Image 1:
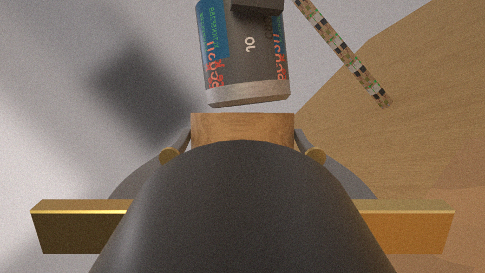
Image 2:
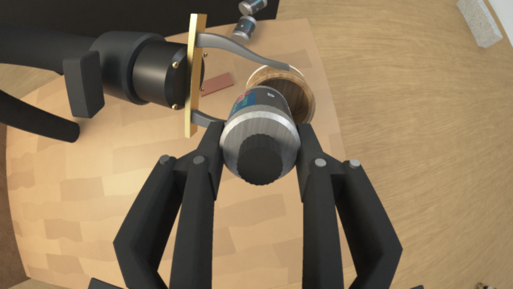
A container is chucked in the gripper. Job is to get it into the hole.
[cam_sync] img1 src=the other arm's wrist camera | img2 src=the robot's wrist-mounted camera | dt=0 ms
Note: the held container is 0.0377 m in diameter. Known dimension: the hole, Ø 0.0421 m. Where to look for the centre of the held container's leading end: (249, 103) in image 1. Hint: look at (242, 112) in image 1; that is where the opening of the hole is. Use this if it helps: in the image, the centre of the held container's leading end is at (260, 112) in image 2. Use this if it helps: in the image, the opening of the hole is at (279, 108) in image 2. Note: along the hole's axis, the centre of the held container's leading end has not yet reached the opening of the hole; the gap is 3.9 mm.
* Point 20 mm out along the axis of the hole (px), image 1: (242, 72)
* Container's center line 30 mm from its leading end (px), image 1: (241, 36)
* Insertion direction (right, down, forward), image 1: [0.00, 1.00, 0.08]
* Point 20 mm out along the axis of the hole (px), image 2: (281, 122)
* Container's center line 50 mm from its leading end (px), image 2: (260, 147)
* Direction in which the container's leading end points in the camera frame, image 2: [0.00, -0.47, 0.88]
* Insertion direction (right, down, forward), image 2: [0.01, -0.57, 0.82]
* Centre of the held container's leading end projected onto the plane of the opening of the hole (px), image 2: (260, 109)
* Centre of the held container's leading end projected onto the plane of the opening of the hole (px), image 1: (249, 112)
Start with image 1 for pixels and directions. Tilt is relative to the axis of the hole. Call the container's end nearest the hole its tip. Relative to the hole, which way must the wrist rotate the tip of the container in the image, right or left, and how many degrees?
Left, 7 degrees
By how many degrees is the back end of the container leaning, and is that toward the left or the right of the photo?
7°, toward the left.
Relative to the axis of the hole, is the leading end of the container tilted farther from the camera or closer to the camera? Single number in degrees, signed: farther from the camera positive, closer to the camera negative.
1
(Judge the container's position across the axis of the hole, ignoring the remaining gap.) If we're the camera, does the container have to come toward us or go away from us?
away from us
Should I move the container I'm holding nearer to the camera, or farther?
I should move it farther.
